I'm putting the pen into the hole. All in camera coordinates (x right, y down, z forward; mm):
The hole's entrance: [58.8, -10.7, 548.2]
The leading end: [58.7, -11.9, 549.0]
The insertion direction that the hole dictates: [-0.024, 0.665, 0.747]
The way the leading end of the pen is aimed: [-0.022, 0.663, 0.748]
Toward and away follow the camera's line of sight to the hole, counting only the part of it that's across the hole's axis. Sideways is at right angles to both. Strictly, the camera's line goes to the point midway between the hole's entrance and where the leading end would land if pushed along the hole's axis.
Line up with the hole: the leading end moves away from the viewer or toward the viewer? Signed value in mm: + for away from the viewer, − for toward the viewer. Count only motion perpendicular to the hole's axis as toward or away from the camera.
-1.3
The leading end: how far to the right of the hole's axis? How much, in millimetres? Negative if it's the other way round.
-0.4
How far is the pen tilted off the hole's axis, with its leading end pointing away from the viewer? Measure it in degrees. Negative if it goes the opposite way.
0
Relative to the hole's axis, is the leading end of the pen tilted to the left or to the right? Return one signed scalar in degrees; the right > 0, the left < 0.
0
